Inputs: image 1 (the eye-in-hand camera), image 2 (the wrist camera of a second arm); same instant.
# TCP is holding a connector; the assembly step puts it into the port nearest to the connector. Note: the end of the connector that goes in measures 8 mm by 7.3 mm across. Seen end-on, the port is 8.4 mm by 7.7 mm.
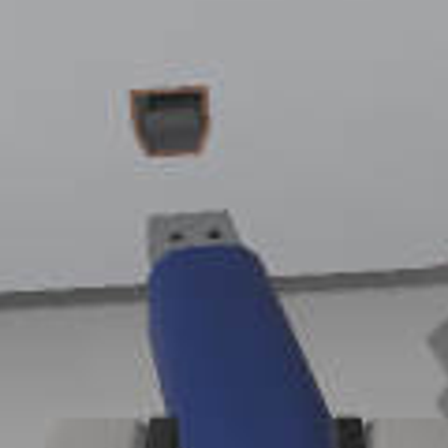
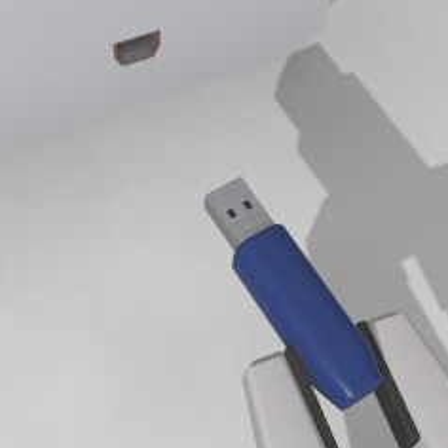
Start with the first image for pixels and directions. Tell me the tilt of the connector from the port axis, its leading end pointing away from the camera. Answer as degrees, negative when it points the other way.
2
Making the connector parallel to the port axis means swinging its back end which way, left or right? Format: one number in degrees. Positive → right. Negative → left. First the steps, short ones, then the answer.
Leading end at (187, 246)
30 mm back along its center line: (242, 408)
If it were straight, that would be at (168, 415)
The difference has a component of 71.7 px right
At about 12.82 px/mm, that's 71.7 / 12.82 = 5.6 mm
Its back end leans asin(5.6 / 30) = 11° that way, so its leading end points left
So: -11
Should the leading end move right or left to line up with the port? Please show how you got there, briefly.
Leading end at (187, 246), port at (171, 122)
Gap along the axis ≈ 36.2 mm
Pushed straight in, it lands at (201, 117)
Its miss has a component of 29.8 px right
Scale that way ≈ 8.03 px/mm
Offset = 29.8 / 8.03 = 3.7 mm
So: Left
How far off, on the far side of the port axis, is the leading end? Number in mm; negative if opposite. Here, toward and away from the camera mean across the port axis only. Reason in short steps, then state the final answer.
The first image: leading end at (187, 246), port at (171, 122)
The second image: leading end at (221, 194), port at (137, 49)
Let g be the gap along the axis, d the offset away from the first image's camera, and s the offset to the right in the first image
s ≈ 3.7 mm
In the first image it looks 11.8 mm out along the axis: 0.36 g + 0.93 d - 0.03 s = 11.8
In the second image it looks 31.0 mm out along the axis: 0.85 g + 0.49 d + 0.2 s = 31.0
Solving: g = 36.3 mm, d = -1.3 mm
So: -1.3
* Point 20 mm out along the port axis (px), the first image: (160, 185)
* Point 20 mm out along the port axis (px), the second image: (171, 130)
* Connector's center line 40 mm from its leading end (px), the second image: (344, 371)
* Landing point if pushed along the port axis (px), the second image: (155, 42)
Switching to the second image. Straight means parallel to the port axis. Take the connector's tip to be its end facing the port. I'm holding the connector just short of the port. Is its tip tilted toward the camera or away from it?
Toward the camera.
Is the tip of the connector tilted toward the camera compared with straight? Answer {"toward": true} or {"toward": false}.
{"toward": true}
